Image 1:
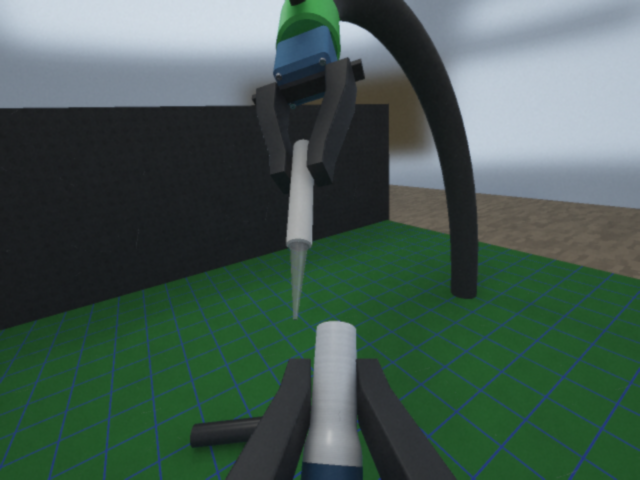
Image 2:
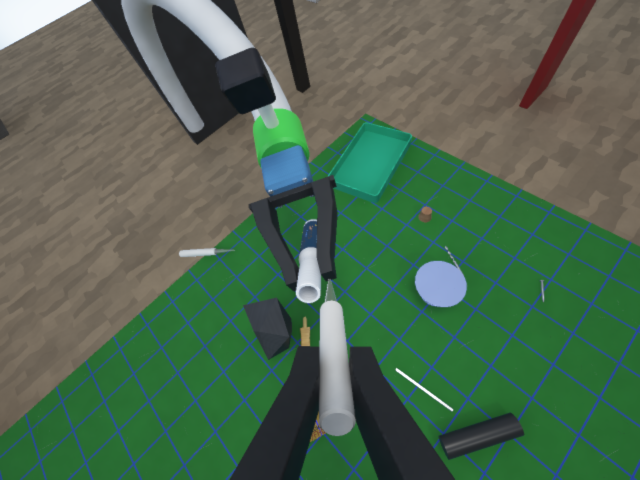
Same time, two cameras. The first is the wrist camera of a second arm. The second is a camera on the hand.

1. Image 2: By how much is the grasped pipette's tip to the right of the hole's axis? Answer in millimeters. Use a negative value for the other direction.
+15
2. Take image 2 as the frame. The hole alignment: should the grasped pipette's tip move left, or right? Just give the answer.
Left
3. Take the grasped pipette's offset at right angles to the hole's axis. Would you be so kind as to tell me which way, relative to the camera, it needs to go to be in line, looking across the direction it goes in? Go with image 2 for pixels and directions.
Away from the camera
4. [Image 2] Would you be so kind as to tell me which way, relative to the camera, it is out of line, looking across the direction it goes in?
Toward the camera
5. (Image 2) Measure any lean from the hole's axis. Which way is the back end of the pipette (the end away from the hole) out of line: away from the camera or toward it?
Toward it
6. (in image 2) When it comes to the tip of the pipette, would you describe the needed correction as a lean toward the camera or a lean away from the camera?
Toward
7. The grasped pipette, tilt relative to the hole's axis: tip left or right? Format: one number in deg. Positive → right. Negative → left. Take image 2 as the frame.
0
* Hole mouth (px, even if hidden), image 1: x=336, y=328
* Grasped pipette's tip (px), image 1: x=295, y=319
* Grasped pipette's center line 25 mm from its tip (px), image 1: x=297, y=269
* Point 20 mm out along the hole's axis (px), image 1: x=337, y=290
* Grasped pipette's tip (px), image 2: x=329, y=279
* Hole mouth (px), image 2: x=308, y=293
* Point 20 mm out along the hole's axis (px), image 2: x=306, y=312
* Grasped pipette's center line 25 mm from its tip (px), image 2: x=330, y=298
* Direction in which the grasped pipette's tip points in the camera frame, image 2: [0.01, -0.33, 0.94]
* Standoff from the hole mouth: 0 mm
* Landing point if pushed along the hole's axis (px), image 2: x=329, y=279
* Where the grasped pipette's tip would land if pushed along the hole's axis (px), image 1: x=295, y=320
